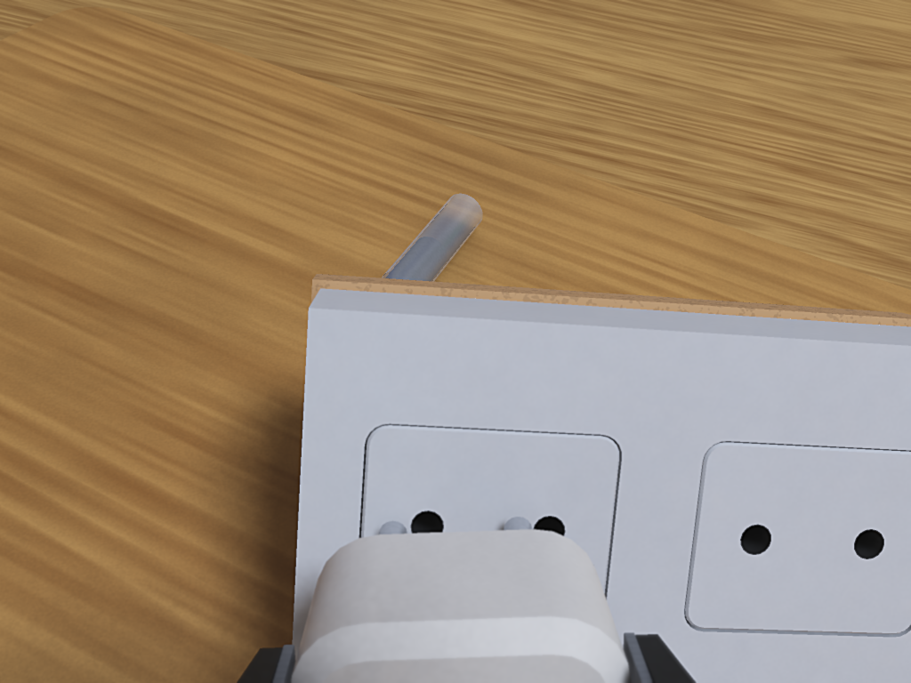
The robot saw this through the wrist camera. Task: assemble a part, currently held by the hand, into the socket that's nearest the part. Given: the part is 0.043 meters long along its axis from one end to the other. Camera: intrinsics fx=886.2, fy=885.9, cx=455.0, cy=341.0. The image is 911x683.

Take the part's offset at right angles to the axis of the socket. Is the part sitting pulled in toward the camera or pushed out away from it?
Pulled in toward the camera, 1.7 mm.
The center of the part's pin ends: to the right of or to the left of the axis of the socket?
Left
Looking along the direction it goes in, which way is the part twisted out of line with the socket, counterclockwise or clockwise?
It's twisted 6° counterclockwise out of line.
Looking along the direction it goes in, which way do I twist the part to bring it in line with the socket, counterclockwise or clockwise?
Twist it 6° clockwise.
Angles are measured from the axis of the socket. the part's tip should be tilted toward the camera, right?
no
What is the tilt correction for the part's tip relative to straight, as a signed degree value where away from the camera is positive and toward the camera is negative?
+4°
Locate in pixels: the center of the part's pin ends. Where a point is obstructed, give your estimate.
(455, 530)
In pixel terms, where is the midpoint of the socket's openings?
(488, 529)
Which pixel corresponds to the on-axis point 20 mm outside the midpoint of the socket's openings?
(506, 585)
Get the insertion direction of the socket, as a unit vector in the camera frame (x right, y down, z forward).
[-0.08, -0.17, 0.98]
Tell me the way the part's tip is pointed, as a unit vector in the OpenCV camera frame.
[-0.02, -0.25, 0.97]
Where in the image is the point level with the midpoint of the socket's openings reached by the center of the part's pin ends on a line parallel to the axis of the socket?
(454, 527)
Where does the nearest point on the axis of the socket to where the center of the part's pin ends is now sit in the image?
(489, 531)
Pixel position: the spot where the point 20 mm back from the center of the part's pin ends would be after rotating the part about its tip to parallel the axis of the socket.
(468, 587)
